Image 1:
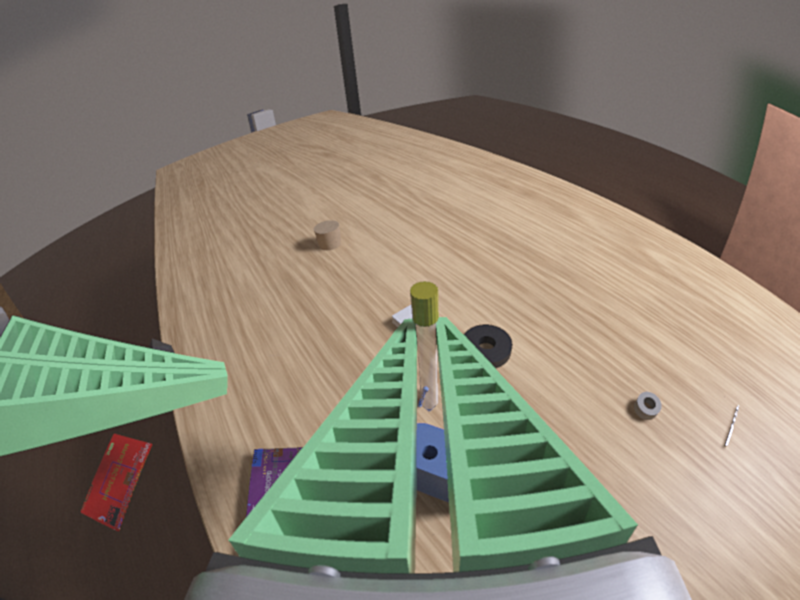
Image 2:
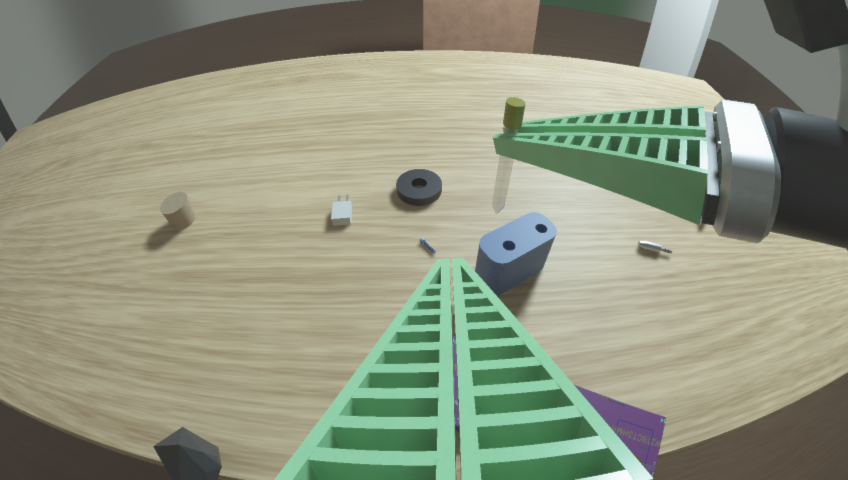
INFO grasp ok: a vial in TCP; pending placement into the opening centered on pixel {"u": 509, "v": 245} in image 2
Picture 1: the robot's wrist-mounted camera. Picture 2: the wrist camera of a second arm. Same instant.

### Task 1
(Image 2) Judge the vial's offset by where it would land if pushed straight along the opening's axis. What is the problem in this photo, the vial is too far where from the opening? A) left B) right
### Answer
A

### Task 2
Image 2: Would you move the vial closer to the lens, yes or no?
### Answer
Yes
